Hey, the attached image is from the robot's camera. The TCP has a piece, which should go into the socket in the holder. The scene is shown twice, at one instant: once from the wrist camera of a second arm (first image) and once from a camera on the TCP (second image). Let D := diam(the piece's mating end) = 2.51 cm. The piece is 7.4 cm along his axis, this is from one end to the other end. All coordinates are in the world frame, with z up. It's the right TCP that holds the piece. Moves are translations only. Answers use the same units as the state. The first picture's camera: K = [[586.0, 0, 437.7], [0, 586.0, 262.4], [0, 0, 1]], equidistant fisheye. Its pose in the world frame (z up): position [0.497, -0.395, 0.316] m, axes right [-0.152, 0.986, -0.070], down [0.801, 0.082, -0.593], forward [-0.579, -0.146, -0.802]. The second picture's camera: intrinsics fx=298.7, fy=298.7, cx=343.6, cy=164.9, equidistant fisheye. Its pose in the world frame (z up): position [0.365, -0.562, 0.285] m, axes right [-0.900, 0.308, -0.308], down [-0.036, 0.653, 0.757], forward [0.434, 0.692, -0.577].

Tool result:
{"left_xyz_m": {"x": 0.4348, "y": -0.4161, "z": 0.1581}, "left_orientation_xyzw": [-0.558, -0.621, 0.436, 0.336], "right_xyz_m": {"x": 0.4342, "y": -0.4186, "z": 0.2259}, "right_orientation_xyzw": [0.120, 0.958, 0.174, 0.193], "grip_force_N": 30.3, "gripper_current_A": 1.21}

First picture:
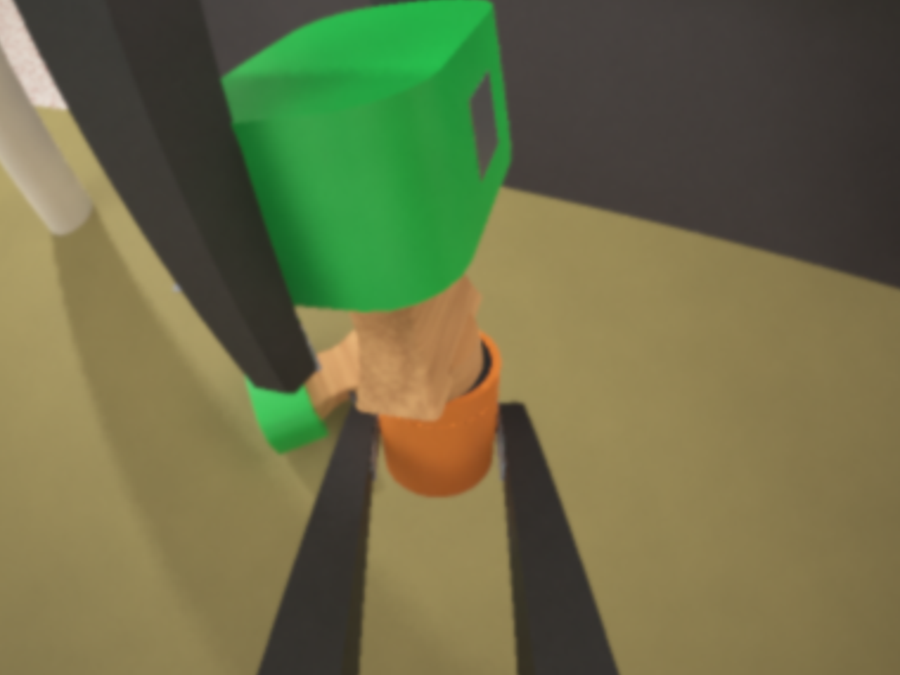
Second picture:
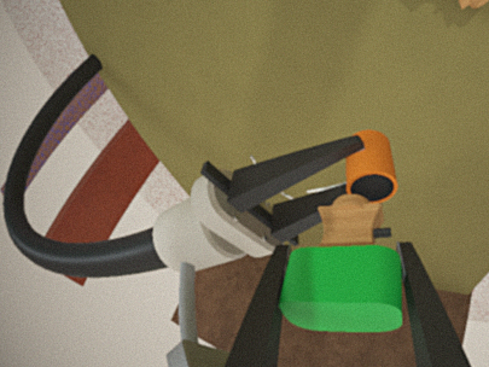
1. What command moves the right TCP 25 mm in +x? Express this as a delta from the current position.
{"x": 0.0250, "y": 0.0000, "z": 0.0000}
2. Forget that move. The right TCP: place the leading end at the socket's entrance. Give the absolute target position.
{"x": 0.4248, "y": -0.4192, "z": 0.2111}
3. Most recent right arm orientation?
[0.120, 0.958, 0.174, 0.193]
